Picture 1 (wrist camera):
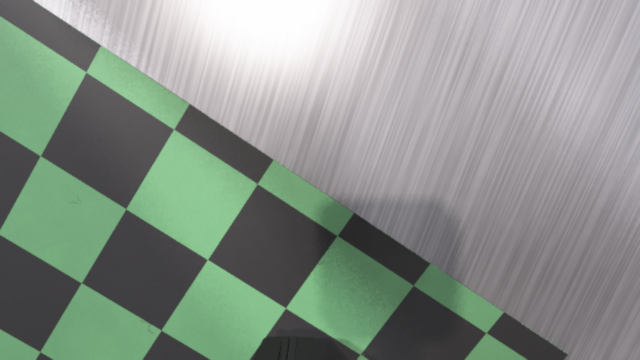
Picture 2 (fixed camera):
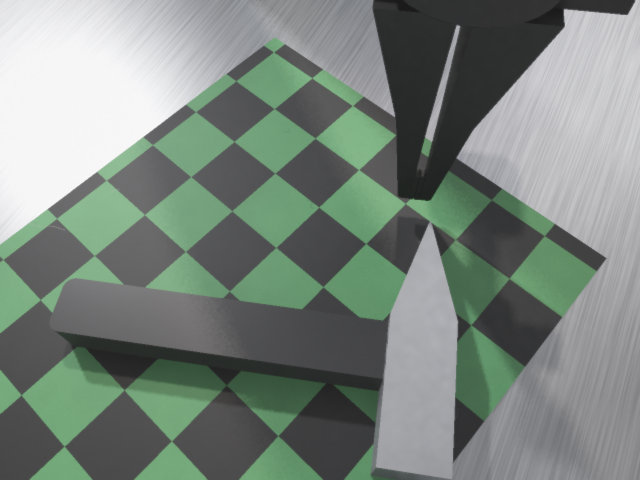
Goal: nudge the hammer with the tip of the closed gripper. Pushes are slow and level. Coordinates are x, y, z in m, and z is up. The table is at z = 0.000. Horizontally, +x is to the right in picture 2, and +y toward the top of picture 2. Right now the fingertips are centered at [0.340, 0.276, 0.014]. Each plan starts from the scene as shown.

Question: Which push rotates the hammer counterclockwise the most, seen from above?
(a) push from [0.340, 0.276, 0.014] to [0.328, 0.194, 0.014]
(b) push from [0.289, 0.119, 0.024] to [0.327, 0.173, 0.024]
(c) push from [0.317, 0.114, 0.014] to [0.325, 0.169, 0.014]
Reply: (b)

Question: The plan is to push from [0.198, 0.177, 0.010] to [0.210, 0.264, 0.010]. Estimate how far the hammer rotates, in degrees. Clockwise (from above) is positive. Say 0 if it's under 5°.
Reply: 29

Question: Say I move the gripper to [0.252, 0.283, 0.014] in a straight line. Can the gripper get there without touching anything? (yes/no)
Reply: yes

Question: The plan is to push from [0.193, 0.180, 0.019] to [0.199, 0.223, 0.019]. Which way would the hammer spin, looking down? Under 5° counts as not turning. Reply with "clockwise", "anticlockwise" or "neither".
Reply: clockwise

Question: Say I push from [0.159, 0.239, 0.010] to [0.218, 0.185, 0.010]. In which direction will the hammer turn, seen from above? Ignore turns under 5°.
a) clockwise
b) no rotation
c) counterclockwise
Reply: c

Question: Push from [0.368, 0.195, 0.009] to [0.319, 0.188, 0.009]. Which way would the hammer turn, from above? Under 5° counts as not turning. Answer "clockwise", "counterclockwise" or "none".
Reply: none

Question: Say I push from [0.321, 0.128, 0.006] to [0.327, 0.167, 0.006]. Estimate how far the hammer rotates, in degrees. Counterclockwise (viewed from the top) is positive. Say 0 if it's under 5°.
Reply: 0

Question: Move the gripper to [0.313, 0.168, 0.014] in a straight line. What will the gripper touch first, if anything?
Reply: The hammer

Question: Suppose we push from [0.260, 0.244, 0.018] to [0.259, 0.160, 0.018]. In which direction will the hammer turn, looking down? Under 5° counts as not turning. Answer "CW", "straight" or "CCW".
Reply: CCW

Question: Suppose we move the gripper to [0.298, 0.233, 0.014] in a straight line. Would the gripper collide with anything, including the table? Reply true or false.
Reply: false
